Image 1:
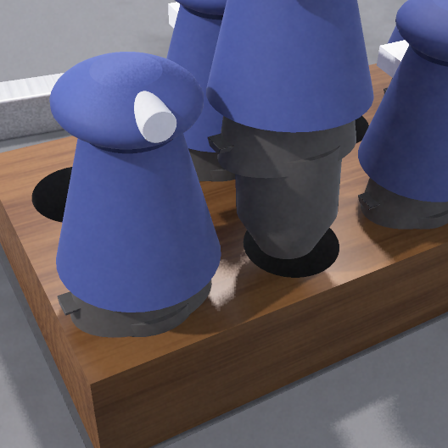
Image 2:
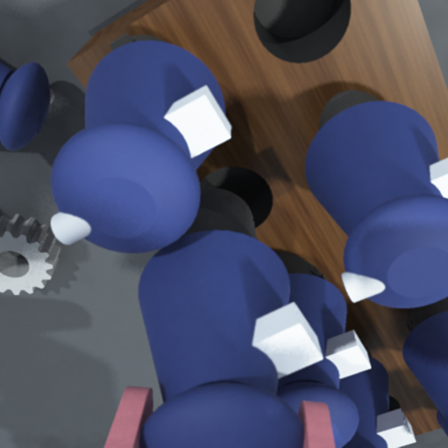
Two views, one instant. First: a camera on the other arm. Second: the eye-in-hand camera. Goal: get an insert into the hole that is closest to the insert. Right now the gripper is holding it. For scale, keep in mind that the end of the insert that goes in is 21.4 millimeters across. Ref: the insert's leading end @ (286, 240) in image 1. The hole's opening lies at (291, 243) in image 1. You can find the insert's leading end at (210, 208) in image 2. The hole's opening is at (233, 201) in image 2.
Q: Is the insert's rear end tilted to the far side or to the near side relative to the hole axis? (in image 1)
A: far side
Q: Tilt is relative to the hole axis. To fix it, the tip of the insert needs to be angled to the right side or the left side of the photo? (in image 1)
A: It needs to be angled to the left side.
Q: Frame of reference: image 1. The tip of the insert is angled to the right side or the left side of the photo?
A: It is angled to the right side.
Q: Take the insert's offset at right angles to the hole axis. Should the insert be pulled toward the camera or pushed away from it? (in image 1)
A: pushed
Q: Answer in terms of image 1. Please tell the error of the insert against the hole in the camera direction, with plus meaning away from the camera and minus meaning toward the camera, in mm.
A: -6.3 mm
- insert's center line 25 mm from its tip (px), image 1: (288, 141)
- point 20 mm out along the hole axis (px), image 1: (298, 173)
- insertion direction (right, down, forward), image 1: [-0.09, 0.76, 0.64]
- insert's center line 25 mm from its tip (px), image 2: (213, 263)
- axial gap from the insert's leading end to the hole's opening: 0.63 cm
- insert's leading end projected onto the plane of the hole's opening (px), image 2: (211, 195)
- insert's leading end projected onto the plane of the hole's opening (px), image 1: (284, 261)
